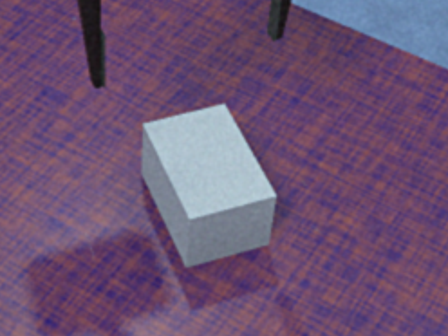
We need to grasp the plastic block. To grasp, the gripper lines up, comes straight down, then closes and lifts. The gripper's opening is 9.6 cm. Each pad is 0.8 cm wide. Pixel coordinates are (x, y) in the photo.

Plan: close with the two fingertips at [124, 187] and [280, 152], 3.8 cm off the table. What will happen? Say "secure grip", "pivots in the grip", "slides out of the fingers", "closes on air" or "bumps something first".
secure grip
